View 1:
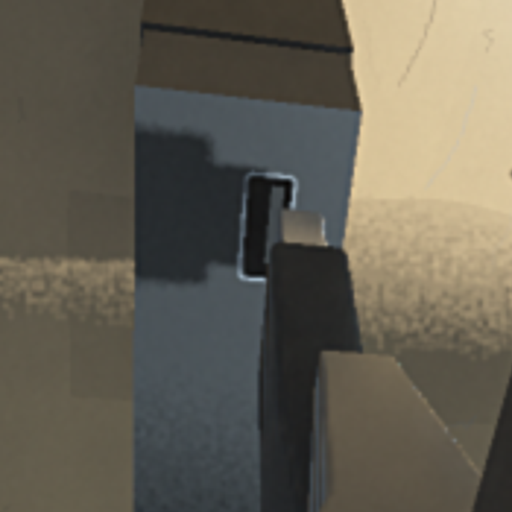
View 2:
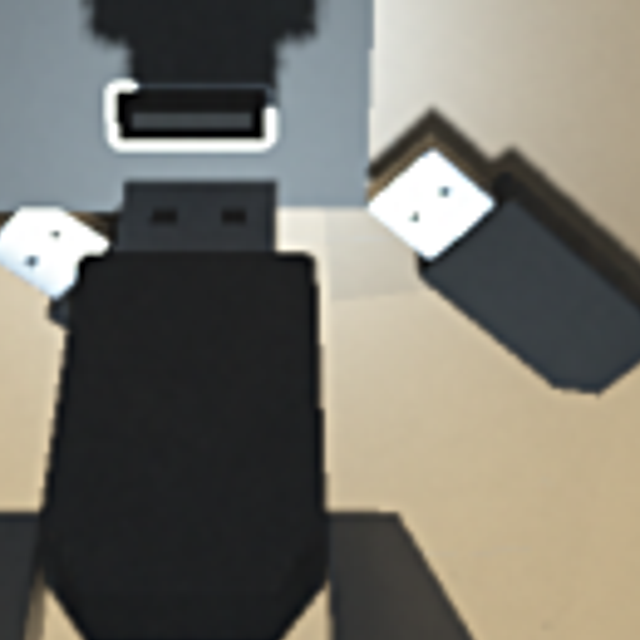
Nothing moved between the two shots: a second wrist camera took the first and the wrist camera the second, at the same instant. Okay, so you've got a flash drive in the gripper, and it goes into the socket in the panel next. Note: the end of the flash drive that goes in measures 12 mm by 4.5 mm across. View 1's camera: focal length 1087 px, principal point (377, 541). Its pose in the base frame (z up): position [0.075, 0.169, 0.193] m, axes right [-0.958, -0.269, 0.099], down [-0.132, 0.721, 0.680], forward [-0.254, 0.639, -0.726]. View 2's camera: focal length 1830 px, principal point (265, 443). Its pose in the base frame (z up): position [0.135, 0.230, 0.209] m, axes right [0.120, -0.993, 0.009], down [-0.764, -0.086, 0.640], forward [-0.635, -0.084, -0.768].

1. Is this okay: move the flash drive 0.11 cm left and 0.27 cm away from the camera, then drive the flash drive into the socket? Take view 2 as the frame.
Not yet. That move goes the wrong way. Shift the flash drive 0.11 cm left and 0.27 cm toward the camera. Then guide it straight in.
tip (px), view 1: (295, 260)
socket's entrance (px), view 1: (266, 229)
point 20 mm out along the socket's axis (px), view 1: (271, 322)
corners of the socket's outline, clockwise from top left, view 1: (248, 174), (294, 179), (283, 280), (240, 276)
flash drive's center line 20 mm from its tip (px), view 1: (304, 366)
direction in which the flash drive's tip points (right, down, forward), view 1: [-0.10, -0.69, 0.72]
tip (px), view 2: (201, 201)
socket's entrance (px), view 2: (191, 115)
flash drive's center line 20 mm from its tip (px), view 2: (194, 355)
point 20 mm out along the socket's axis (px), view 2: (185, 253)
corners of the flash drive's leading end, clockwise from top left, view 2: (124, 177), (278, 177), (278, 226), (126, 226)
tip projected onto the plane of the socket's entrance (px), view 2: (203, 145)
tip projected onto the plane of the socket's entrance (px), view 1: (291, 223)
